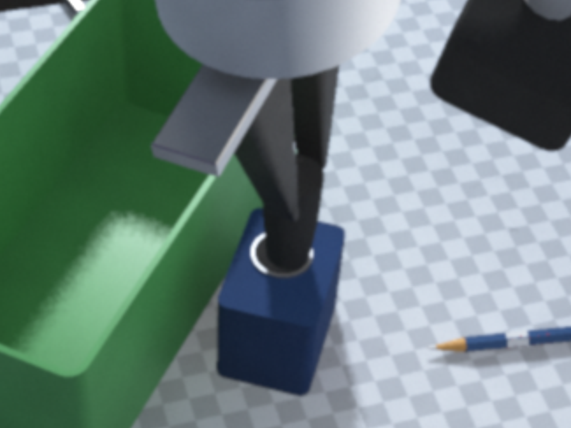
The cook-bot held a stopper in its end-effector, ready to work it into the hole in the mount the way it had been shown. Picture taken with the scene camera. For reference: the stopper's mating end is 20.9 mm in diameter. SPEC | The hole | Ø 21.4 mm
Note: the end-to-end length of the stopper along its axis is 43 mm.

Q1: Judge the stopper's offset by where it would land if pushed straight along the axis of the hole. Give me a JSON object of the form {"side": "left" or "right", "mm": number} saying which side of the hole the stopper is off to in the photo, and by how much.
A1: {"side": "right", "mm": 2.3}
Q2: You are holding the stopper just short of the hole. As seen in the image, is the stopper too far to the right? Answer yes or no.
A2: Yes
